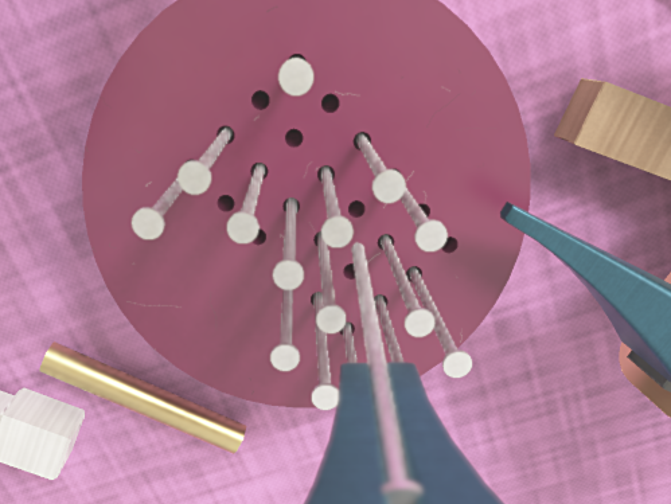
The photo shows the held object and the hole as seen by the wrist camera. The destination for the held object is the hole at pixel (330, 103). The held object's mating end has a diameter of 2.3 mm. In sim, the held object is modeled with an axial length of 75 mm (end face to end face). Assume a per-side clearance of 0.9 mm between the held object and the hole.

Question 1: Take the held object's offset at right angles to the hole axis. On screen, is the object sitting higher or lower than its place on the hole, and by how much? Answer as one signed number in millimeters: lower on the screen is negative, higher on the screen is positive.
-22.2 mm
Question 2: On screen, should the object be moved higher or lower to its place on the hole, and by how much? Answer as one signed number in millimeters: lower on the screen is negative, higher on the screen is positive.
+22.2 mm
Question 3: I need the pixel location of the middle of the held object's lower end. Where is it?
(356, 243)
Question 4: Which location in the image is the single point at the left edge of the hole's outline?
(321, 103)
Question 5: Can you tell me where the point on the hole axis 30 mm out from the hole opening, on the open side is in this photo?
(337, 119)
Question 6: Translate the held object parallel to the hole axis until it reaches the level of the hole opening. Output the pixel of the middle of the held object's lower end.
(346, 206)
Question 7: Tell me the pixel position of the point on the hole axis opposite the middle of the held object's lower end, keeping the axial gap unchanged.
(337, 119)
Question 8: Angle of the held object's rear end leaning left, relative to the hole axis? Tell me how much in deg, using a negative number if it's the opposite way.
1
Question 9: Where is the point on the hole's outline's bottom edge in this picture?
(330, 113)
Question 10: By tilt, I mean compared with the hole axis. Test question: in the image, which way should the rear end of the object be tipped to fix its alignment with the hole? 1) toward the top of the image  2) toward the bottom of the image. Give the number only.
1
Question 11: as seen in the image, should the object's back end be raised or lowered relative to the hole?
it should be raised.
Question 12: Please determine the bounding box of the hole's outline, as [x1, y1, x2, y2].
[321, 93, 339, 113]
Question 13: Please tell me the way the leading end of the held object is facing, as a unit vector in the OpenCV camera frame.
[0.02, -0.47, 0.88]
